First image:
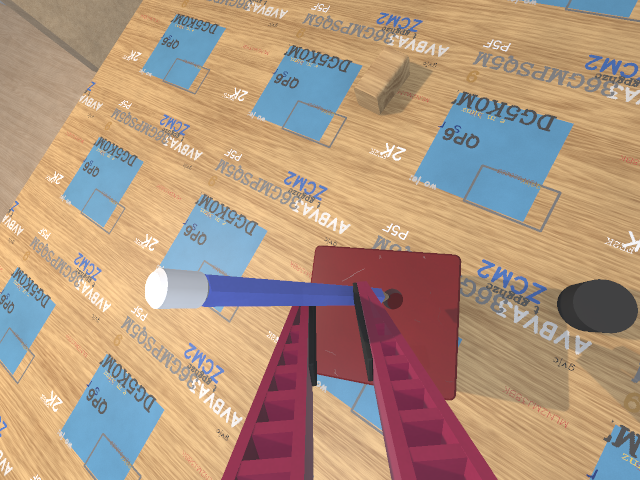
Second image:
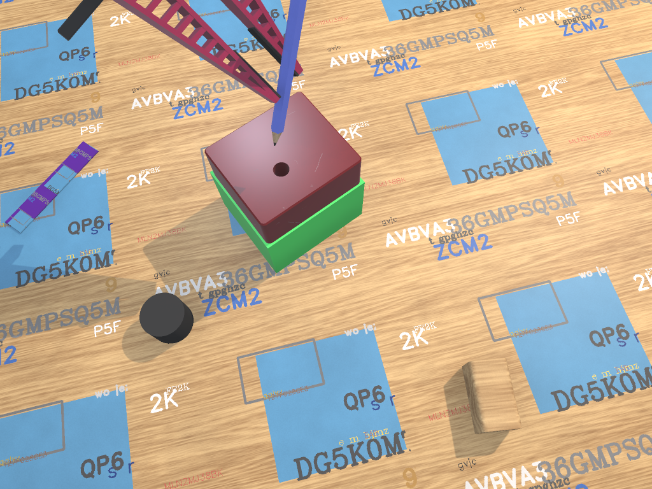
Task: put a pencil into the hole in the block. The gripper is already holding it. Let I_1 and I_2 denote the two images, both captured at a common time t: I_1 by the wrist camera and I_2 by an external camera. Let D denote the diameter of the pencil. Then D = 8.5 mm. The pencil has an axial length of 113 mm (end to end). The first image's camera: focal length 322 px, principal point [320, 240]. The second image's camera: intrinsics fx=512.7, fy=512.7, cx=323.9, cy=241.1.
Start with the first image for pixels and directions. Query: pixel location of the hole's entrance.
[392, 298]
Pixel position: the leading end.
[389, 296]
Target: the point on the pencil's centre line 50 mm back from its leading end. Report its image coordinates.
[329, 294]
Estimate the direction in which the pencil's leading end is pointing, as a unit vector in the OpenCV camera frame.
[0.60, 0.15, 0.78]
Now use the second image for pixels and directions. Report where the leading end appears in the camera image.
[274, 145]
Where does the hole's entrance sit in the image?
[281, 169]
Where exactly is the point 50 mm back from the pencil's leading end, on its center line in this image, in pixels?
[285, 78]
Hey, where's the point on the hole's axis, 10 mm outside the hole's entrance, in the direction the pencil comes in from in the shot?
[279, 161]
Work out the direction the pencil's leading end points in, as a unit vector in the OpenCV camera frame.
[-0.20, 0.61, 0.77]
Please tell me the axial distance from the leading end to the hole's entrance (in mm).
30 mm
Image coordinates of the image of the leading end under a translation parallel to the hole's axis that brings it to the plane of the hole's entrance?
[279, 169]
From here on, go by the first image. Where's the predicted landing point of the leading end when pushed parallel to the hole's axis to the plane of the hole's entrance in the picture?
[394, 300]
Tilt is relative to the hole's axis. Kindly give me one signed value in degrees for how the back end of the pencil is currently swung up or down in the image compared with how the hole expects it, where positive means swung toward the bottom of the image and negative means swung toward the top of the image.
+2°
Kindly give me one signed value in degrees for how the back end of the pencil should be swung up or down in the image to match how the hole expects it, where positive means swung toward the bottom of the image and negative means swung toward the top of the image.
-2°
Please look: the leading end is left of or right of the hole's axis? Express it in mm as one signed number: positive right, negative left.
1
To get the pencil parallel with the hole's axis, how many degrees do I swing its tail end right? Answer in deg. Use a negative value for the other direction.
20
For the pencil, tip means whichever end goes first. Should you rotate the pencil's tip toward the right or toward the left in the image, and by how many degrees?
Toward the left, 20°
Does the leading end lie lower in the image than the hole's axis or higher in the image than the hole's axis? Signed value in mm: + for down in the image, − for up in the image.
1
